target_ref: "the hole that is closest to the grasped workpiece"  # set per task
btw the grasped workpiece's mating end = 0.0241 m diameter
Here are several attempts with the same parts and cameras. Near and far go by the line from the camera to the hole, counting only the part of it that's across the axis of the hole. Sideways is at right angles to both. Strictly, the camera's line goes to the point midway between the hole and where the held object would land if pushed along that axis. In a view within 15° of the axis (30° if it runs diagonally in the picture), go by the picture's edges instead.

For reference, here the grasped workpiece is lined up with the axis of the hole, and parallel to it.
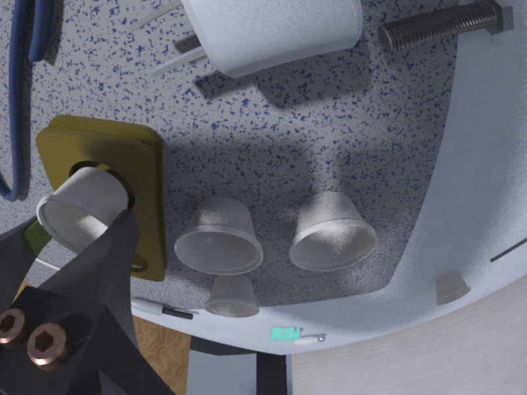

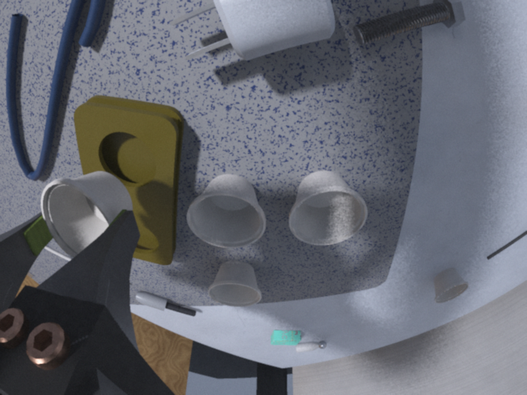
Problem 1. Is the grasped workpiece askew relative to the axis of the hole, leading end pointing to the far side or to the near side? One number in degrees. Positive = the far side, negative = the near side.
7
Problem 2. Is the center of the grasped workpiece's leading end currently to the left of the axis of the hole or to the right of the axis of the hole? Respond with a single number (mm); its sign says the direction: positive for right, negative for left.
2.5
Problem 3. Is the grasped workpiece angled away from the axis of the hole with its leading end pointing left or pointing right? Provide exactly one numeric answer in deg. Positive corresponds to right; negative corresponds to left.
12
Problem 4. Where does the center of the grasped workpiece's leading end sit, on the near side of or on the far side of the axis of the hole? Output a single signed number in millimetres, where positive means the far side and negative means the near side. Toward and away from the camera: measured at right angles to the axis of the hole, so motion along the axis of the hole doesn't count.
1.8
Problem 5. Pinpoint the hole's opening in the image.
[126, 161]
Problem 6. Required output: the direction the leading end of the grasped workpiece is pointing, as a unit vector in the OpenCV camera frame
[0.07, -0.47, 0.88]

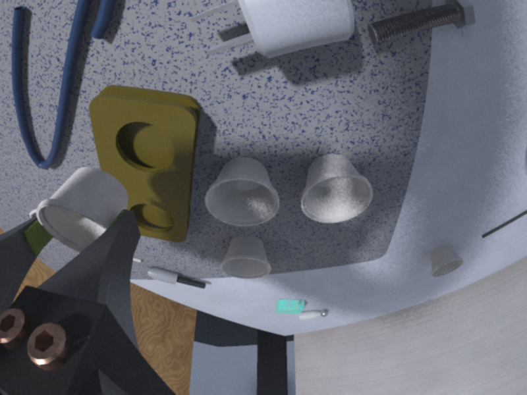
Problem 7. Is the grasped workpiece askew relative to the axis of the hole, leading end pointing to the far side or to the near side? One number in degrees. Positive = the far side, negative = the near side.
-2
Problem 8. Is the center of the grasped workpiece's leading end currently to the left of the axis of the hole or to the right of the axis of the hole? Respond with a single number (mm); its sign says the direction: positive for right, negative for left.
-8.6
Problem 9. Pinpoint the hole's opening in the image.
[144, 148]
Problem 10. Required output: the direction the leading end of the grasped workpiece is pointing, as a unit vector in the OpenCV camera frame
[0.02, -0.78, 0.63]
